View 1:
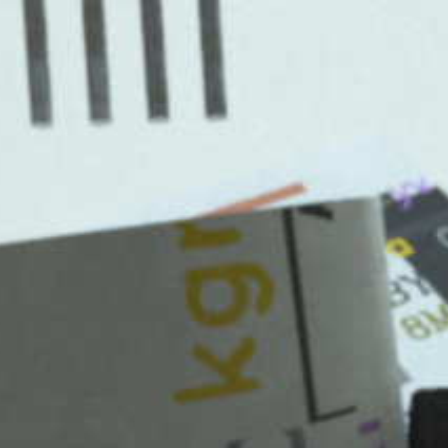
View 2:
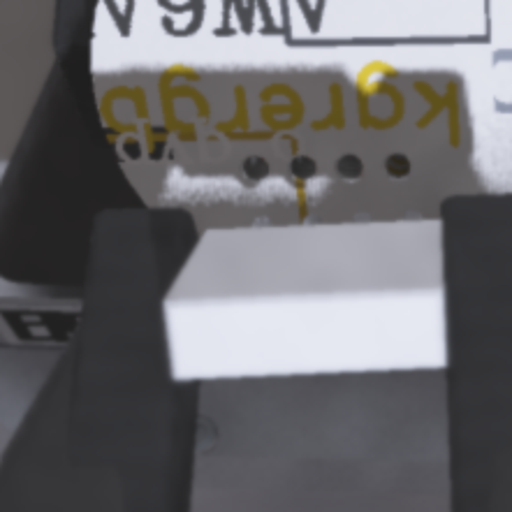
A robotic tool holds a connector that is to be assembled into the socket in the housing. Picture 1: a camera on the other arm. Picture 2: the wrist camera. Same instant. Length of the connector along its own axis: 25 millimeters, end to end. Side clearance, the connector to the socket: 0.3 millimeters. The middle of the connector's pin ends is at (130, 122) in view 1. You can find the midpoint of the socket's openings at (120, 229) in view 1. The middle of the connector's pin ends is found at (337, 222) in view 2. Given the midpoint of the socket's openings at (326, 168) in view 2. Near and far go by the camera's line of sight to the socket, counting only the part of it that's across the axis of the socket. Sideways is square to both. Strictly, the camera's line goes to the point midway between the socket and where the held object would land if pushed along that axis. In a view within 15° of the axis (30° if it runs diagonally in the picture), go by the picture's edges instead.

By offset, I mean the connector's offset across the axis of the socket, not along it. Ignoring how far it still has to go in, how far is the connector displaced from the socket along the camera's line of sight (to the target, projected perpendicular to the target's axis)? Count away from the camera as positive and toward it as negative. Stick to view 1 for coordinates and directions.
-1 mm
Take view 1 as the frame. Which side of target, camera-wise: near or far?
Near.
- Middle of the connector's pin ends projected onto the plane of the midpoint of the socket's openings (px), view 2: (349, 186)
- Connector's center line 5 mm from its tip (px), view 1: (124, 38)
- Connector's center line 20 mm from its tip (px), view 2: (313, 310)
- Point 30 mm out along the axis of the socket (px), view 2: (249, 382)
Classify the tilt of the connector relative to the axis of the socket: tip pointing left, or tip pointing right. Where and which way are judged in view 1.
Left
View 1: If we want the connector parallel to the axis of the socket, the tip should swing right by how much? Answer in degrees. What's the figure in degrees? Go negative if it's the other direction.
+5
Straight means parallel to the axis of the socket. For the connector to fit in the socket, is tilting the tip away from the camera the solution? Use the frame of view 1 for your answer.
Yes
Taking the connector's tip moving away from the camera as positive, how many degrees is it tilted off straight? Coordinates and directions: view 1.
-11°
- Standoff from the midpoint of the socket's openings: 6 mm
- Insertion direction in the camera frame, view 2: [0.03, -0.52, 0.86]
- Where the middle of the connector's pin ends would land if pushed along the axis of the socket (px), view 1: (145, 225)
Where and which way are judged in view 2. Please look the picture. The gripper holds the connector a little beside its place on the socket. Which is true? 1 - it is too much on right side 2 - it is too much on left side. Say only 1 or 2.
1
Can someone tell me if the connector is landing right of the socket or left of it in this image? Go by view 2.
It's landing right of it.
